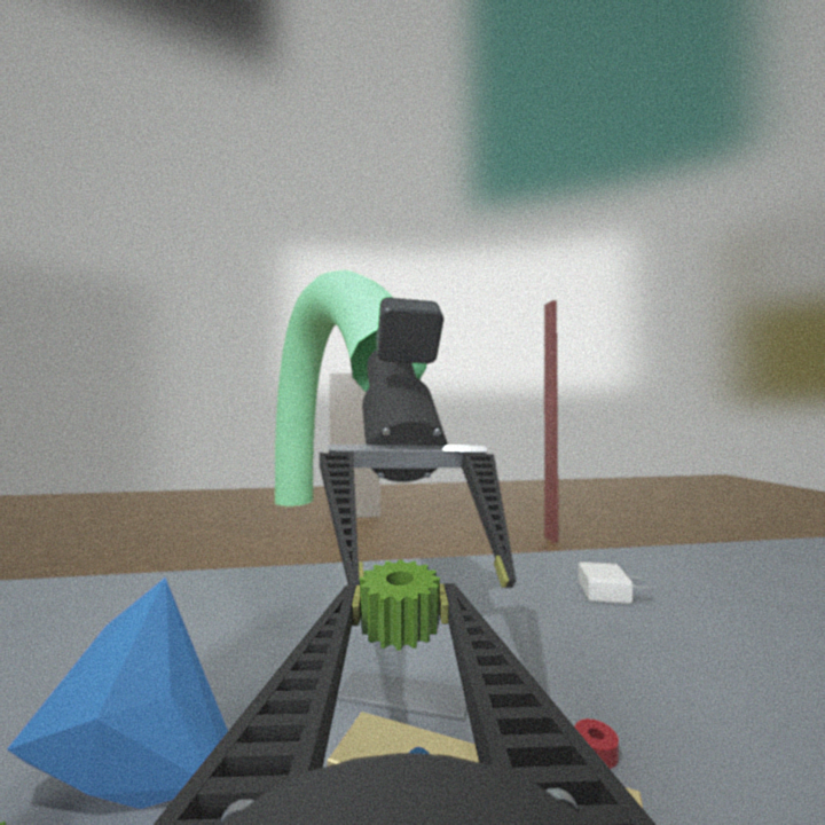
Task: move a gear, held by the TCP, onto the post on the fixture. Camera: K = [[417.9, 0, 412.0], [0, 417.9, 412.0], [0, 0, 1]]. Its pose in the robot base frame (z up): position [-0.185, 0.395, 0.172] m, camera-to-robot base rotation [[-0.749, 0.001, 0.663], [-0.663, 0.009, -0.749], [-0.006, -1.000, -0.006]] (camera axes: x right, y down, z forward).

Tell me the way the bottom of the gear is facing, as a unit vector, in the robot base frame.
[0.08, -0.08, -0.99]
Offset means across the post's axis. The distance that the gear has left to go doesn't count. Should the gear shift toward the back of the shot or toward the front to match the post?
Toward the front
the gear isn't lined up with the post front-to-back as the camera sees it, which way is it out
back, away from the camera
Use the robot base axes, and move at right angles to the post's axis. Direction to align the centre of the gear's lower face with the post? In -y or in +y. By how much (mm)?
2 mm +y
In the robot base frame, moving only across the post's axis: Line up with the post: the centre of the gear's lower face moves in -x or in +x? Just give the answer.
-x
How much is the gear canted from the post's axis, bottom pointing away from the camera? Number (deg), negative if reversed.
6
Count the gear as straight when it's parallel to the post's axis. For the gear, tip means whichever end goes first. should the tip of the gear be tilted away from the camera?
no
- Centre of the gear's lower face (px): [400, 623]
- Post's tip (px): [418, 752]
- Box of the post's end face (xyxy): [411, 746, 425, 758]
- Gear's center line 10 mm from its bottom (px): [399, 595]
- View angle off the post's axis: 51 deg
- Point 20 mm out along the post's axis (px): [418, 689]
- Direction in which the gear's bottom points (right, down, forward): [0.00, 0.99, 0.12]
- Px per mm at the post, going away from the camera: 2.6
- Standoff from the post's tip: 37 mm
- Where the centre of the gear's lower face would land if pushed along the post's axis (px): [400, 733]
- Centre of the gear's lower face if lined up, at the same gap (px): [417, 635]
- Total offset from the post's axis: 10 mm
